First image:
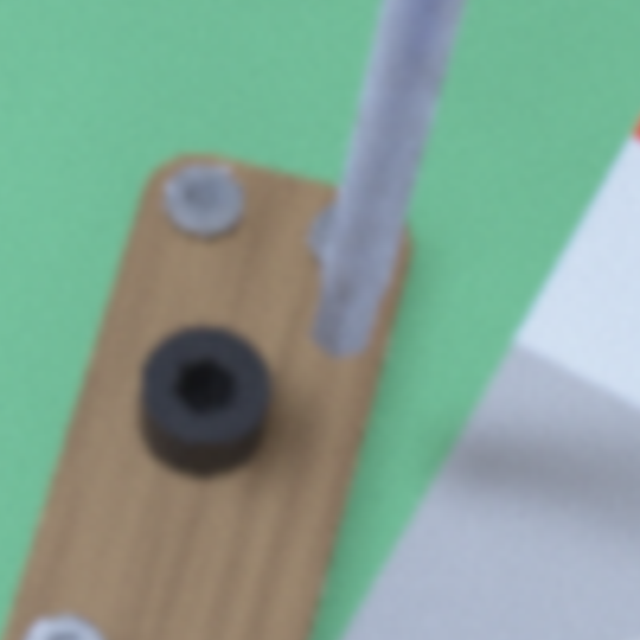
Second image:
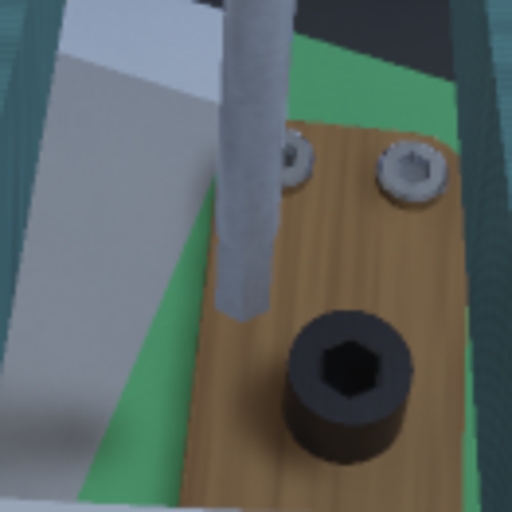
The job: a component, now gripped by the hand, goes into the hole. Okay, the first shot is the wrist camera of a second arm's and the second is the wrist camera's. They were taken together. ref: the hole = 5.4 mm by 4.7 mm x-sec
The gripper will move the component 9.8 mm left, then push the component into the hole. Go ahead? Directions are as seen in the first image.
Not yet. Swing the component's top 3 degrees to the far side, pivoting on its leading end. Twist it 2 degrees clockwise, as seen from its top. Then make that move, and slide it straight in.
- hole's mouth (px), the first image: (206, 383)
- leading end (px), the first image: (340, 332)
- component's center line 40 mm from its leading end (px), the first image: (405, 77)
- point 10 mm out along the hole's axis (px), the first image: (212, 325)
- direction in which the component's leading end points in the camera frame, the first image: [0.00, 0.28, 0.96]
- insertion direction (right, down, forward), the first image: [0.02, 0.33, 0.95]
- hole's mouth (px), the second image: (350, 365)
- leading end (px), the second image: (242, 298)
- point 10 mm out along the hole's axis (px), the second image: (362, 303)
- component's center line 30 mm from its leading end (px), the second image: (256, 60)
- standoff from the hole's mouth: 11.5 mm
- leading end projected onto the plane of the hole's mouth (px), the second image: (234, 370)
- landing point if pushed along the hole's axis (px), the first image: (327, 397)
